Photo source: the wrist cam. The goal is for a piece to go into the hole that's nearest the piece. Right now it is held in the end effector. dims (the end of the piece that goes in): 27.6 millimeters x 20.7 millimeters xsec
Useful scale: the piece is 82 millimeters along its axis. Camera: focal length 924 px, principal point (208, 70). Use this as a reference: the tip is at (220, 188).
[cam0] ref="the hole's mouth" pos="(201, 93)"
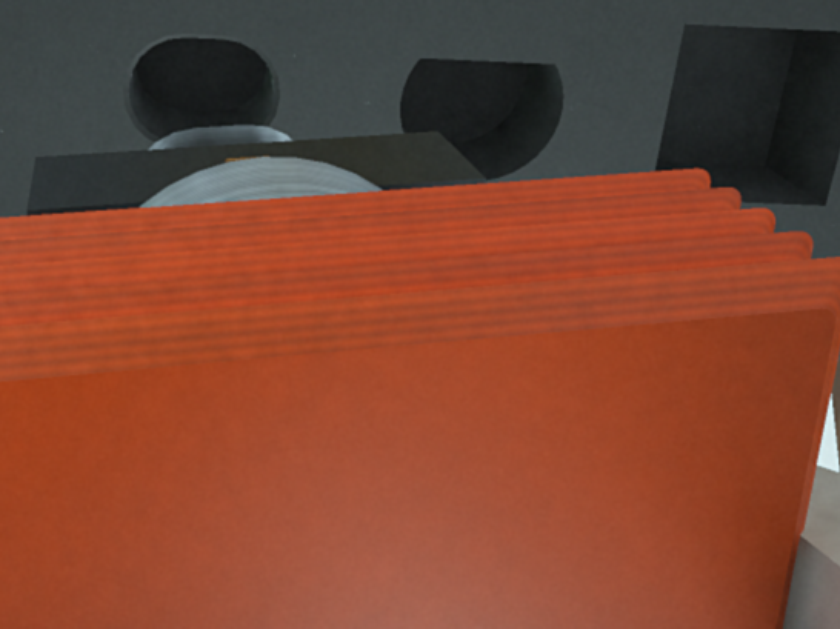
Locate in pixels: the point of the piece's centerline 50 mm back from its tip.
(287, 397)

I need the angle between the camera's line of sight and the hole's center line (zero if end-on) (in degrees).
18°

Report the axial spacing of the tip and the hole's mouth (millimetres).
47.4 mm

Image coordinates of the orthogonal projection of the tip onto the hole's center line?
(203, 193)

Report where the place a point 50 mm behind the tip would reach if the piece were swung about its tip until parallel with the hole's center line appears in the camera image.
(233, 401)

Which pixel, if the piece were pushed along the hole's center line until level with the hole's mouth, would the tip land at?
(215, 90)

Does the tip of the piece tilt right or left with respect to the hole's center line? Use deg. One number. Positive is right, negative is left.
-6

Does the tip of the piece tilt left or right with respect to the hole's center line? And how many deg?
Left, 6°

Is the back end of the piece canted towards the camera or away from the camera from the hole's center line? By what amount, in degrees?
0°

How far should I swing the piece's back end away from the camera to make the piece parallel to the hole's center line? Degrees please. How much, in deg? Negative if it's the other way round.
0

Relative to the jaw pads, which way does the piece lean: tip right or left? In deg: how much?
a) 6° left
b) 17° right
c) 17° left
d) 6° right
a

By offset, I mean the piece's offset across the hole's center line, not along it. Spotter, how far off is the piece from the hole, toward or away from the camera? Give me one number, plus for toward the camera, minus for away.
+0.6 mm

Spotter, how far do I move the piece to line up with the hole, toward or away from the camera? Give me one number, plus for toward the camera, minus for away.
-0.6 mm

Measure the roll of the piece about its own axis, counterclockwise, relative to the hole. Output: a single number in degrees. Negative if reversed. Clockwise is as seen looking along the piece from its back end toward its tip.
4

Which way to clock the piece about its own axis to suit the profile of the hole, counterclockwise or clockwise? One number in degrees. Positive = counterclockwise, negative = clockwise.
-4

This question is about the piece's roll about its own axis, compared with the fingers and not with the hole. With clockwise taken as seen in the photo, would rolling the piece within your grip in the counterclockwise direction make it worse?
No

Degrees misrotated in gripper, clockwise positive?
+2°
